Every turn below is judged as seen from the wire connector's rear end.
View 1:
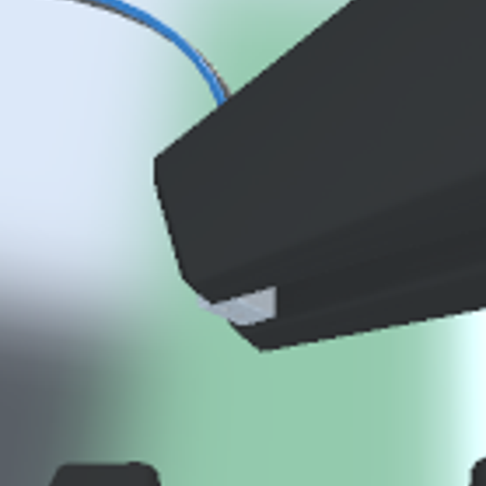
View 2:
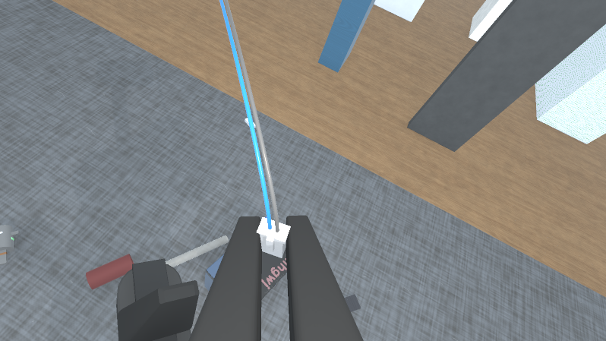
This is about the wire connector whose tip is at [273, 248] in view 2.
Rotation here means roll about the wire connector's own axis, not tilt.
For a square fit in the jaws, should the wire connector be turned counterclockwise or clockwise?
counterclockwise
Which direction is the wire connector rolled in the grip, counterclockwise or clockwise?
clockwise
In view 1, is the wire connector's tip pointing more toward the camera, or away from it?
toward
